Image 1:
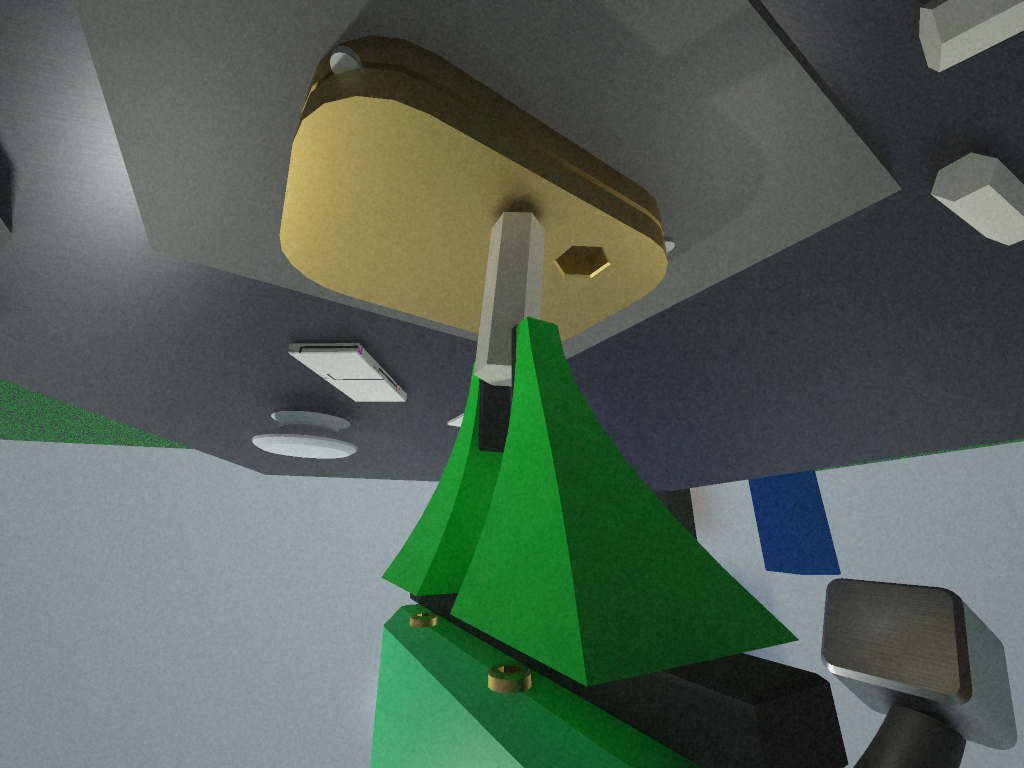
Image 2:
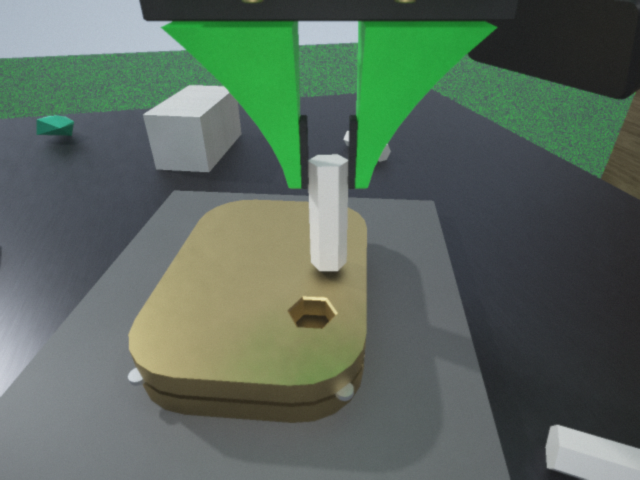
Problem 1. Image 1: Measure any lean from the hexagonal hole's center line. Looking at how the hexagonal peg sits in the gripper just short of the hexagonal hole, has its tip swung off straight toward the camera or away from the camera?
Its tip has swung 2° away from the camera.
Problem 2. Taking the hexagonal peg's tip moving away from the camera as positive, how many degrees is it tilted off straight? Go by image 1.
2°
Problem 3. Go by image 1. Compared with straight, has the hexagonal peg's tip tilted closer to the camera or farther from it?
Farther from the camera.
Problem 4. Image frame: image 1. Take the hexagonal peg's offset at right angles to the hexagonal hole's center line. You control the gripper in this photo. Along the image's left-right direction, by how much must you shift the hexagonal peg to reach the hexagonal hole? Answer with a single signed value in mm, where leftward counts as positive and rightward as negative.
-15.5 mm
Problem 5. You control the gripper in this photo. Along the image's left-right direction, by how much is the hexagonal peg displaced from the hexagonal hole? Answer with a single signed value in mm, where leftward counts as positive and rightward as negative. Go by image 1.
+15.5 mm
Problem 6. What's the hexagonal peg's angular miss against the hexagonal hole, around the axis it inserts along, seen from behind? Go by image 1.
5 degrees counterclockwise
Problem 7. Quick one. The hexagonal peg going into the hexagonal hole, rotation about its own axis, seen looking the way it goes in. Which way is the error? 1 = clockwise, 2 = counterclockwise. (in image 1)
2
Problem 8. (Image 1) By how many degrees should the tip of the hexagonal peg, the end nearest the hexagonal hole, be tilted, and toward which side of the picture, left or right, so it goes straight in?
3° to the left
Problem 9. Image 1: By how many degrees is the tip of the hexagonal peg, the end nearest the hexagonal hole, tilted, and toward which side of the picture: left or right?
3° to the right
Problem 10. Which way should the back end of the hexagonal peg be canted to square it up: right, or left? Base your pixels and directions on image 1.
It should be canted right.
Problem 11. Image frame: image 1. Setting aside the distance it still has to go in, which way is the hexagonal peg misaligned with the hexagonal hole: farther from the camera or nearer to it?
Nearer
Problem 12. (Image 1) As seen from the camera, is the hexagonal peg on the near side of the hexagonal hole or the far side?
near
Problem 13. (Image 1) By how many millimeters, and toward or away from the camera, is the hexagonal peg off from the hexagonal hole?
16.8 mm toward the camera.
